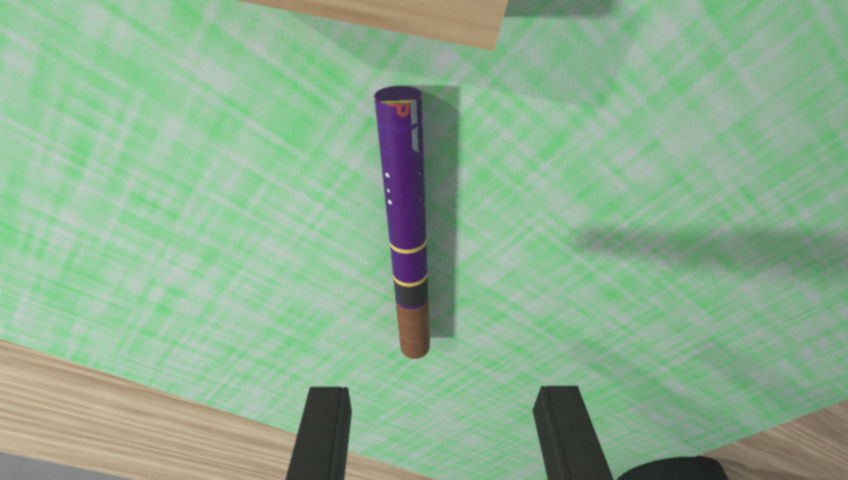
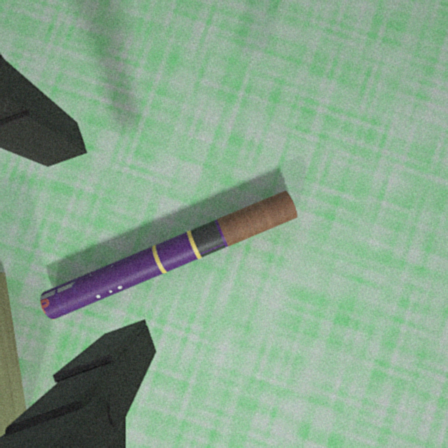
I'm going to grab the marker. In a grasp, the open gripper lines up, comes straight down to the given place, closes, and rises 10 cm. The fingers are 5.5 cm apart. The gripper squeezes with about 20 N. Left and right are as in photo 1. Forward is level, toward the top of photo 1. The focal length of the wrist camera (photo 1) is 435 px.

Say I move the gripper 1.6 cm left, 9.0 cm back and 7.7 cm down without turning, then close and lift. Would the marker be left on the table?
Yes.
